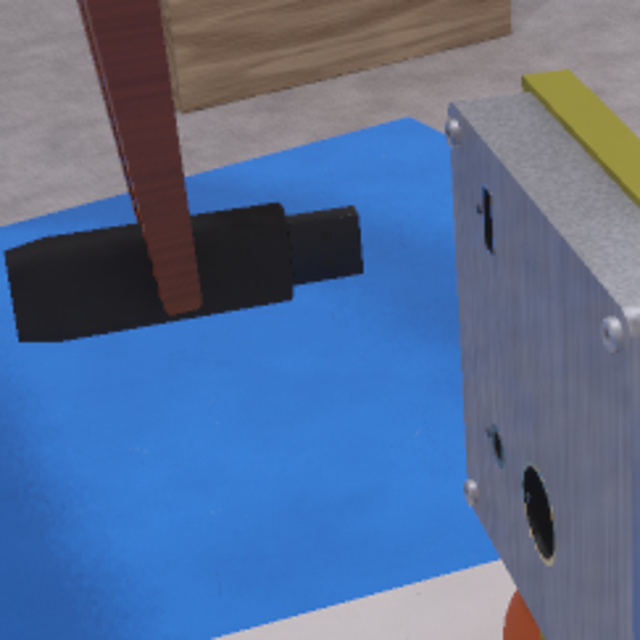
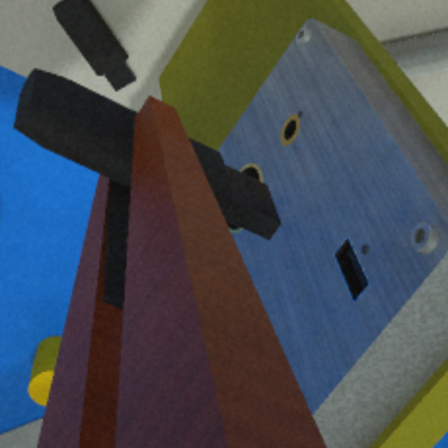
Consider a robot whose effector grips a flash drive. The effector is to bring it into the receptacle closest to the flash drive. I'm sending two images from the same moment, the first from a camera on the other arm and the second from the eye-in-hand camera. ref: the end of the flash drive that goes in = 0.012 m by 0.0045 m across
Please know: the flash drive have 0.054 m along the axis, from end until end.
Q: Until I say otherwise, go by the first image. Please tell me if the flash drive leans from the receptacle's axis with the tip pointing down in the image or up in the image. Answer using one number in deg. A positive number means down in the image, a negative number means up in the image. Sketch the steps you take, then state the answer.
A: Tip at (359, 239)
50 mm back along its center line: (39, 292)
If it were straight, that would be at (39, 294)
The difference has a component of 2.8 px up in the image
At about 6.07 px/mm, that's 2.8 / 6.07 = 0.5 mm
Its back end leans asin(0.5 / 50) = 1° that way, so its tip points down in the image
Answer: 1
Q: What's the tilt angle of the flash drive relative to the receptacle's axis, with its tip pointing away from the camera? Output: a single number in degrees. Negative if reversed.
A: -1
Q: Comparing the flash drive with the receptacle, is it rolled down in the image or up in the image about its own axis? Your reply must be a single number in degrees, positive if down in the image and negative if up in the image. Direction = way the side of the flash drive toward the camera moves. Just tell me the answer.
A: -1
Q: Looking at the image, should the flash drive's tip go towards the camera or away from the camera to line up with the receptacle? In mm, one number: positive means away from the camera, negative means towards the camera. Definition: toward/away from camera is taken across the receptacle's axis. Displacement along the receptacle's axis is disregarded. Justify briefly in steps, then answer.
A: The first image: tip at (359, 239), receptacle at (488, 220)
The second image: tip at (268, 211), receptacle at (351, 268)
Let g be the gap along the axis, d the offset away from the first image's camera, and s the offset downward in the first image
s ≈ -0.7 mm
In the first image it looks 22.4 mm out along the axis: 0.97 g + 0.24 d = 22.4
In the second image it looks -3.6 mm across the axis (down is positive): -0.99 d - 0.1 s = -3.6
Solving: g = 22.2 mm, d = 3.7 mm
Answer: -3.7
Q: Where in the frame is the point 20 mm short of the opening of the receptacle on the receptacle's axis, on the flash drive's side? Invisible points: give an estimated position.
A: (376, 240)
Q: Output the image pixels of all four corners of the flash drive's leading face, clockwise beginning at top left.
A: (353, 204), (359, 213), (364, 274), (358, 264)
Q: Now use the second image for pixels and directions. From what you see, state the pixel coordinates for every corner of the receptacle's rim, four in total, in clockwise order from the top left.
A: (347, 237), (369, 283), (354, 302), (334, 254)
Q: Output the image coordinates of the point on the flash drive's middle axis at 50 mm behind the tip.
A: (44, 105)
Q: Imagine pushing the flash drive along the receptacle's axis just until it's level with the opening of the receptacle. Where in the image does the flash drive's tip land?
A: (359, 251)
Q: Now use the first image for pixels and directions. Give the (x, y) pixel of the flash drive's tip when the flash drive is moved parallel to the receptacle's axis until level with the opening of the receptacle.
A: (482, 218)
